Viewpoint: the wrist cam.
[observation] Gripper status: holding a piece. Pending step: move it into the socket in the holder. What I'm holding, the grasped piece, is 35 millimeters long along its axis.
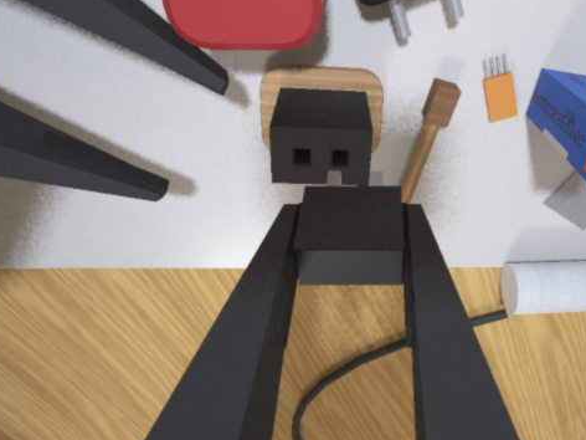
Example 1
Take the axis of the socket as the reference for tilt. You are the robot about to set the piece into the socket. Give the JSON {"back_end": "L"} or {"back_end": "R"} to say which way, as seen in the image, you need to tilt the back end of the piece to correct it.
{"back_end": "R"}
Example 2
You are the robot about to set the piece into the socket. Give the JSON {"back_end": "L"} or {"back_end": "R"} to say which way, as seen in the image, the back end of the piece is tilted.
{"back_end": "L"}
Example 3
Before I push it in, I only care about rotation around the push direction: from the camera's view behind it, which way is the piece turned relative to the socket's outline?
Counterclockwise
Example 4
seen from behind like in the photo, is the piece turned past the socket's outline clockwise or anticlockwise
anticlockwise
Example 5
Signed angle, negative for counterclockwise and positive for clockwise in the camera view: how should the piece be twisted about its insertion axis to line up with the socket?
5°
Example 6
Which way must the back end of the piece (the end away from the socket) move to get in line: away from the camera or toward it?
Toward it
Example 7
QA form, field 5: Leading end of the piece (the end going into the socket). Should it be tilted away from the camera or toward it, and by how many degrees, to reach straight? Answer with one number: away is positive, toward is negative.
10°
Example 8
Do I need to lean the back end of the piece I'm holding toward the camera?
Yes.
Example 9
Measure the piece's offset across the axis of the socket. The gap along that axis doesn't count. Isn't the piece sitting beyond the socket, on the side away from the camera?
No
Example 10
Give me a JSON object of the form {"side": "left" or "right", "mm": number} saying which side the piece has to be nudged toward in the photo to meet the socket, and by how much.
{"side": "left", "mm": 10}
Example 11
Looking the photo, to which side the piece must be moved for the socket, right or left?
Left
